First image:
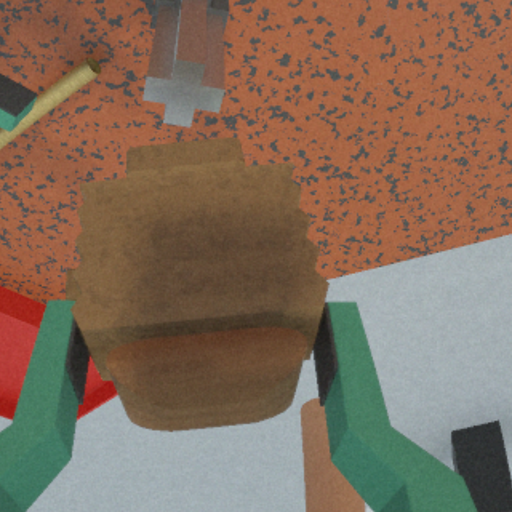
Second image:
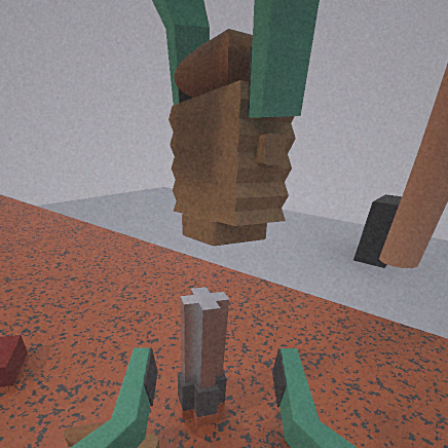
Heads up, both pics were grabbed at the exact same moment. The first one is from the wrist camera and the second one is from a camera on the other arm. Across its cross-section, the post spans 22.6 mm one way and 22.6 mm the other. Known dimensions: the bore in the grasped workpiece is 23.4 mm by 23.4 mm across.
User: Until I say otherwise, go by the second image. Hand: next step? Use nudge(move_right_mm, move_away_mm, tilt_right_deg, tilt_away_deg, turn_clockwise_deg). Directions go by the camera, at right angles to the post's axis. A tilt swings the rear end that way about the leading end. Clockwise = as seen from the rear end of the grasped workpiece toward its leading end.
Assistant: nudge(-7.1, -6.2, 2, -6, 14)
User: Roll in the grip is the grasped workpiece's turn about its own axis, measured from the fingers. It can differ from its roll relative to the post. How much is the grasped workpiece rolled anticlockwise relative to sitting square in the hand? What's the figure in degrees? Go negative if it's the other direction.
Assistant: 2
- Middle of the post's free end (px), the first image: [183, 94]
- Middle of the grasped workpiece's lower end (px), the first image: [186, 182]
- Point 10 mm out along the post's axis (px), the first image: [182, 114]
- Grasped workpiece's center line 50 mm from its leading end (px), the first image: [205, 350]
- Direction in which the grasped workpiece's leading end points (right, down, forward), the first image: [-0.08, -0.81, 0.58]
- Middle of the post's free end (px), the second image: [204, 297]
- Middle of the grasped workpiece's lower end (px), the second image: [223, 237]
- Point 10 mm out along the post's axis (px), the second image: [205, 278]
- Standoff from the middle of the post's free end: 2.8 cm
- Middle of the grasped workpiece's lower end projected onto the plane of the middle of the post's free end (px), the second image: [219, 292]
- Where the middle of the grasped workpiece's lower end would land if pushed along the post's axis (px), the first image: [189, 120]
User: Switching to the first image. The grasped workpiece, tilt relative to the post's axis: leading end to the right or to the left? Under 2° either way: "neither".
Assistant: Left
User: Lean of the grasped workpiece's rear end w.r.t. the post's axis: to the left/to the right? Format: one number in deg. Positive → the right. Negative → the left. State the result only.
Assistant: 6
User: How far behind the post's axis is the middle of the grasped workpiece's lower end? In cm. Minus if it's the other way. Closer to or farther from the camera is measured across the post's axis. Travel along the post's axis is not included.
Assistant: 0.9
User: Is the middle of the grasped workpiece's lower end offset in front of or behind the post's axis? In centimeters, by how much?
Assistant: Behind, 0.9 cm
